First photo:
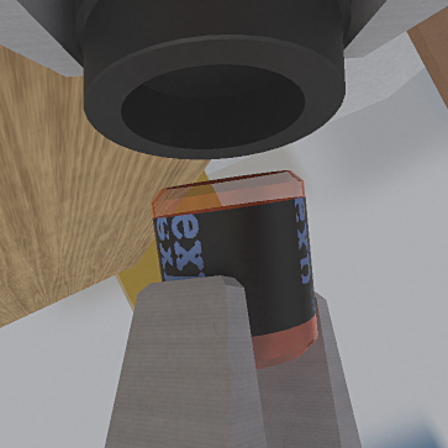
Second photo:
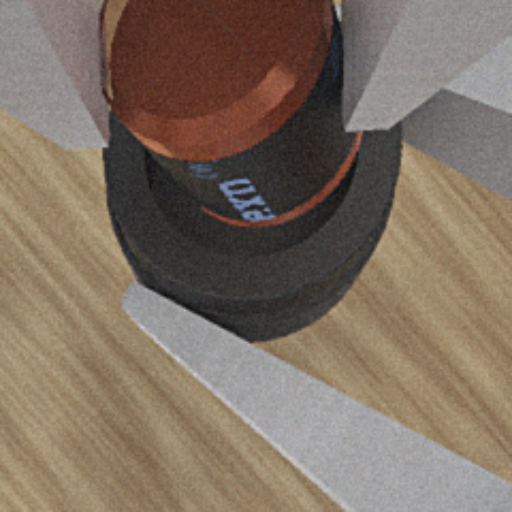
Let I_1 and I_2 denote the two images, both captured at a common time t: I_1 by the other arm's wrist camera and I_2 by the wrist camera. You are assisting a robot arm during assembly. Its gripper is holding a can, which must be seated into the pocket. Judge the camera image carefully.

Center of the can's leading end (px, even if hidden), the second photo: (269, 137)
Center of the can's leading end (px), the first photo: (224, 180)
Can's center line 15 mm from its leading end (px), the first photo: (234, 265)
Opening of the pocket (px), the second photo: (250, 149)
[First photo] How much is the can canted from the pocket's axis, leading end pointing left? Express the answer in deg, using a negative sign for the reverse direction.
6
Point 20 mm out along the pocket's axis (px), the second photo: (253, 91)
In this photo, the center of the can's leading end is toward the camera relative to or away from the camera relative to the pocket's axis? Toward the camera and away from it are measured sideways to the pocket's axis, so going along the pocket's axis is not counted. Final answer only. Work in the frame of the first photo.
Toward
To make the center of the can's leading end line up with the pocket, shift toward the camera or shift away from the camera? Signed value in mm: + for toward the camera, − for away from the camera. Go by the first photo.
-4.0
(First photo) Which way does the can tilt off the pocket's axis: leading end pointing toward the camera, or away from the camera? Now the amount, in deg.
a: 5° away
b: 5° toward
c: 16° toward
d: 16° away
c
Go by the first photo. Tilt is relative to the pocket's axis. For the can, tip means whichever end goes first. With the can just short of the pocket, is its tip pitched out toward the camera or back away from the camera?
Out toward the camera
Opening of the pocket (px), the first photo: (211, 114)
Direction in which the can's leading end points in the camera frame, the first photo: [-0.14, -0.97, -0.18]
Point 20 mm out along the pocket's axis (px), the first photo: (214, 220)
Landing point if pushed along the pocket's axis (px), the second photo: (265, 172)
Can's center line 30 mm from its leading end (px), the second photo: (200, 18)
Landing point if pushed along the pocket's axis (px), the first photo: (222, 103)
